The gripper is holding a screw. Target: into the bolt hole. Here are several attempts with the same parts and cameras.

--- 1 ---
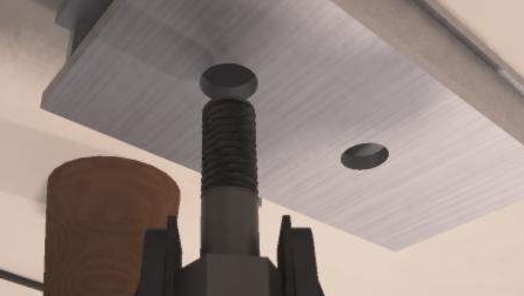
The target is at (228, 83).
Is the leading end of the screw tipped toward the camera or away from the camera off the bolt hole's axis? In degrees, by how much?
0°
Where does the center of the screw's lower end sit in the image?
(229, 111)
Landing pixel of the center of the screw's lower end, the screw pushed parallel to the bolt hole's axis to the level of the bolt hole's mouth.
(228, 83)
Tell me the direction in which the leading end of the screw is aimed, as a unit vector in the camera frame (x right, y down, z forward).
[-0.03, -0.90, 0.44]
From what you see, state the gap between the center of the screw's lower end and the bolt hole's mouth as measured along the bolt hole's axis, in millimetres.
8 mm

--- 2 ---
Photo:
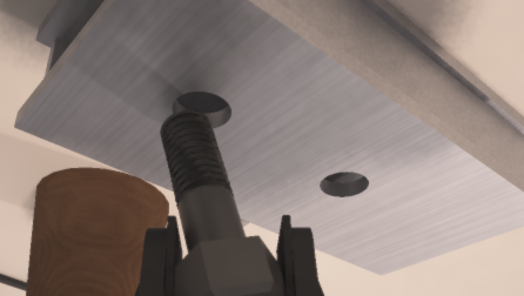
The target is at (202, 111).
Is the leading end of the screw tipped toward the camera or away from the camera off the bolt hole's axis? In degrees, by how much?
away, 12°
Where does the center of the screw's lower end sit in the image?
(186, 128)
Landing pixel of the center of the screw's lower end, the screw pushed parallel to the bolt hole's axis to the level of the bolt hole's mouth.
(186, 119)
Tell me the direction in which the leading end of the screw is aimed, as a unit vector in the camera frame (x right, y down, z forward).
[-0.26, -0.78, 0.57]
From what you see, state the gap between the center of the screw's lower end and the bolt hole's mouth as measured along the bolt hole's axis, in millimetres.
3 mm

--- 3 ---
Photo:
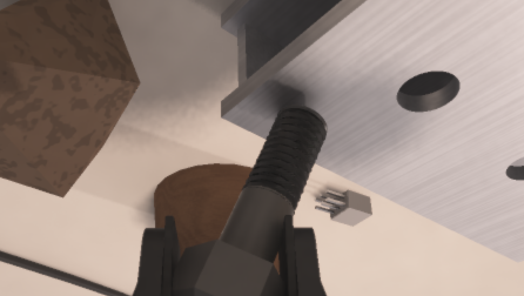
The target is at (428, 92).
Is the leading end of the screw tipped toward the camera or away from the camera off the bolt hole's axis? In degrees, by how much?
away, 9°
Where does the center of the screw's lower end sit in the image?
(303, 122)
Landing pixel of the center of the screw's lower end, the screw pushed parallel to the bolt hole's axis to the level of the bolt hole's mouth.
(302, 114)
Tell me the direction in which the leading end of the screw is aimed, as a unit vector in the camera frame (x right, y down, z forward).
[0.35, -0.81, 0.46]
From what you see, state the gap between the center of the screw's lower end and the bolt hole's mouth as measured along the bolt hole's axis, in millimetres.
2 mm

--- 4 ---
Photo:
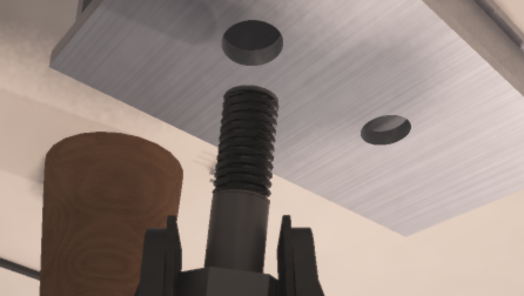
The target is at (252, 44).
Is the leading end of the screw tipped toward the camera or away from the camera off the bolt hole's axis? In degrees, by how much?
toward, 11°
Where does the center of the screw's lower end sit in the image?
(251, 98)
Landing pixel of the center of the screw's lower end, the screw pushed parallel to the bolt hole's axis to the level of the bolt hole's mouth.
(250, 57)
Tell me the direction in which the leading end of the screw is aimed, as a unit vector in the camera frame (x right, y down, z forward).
[0.09, -0.96, 0.26]
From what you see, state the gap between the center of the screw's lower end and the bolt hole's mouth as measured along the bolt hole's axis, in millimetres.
11 mm

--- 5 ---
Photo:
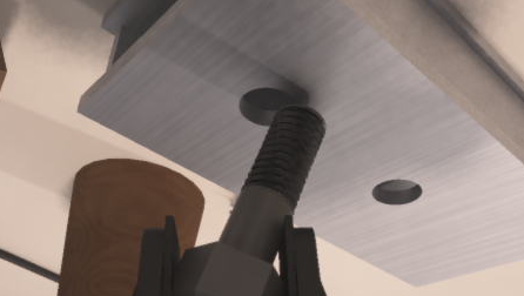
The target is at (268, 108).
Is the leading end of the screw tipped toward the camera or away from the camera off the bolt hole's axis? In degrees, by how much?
away, 1°
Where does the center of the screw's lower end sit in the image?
(301, 120)
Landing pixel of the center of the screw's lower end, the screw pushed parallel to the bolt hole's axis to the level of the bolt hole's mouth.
(302, 112)
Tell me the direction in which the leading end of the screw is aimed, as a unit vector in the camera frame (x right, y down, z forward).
[0.34, -0.83, 0.45]
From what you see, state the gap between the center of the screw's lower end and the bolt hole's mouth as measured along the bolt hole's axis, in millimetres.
2 mm
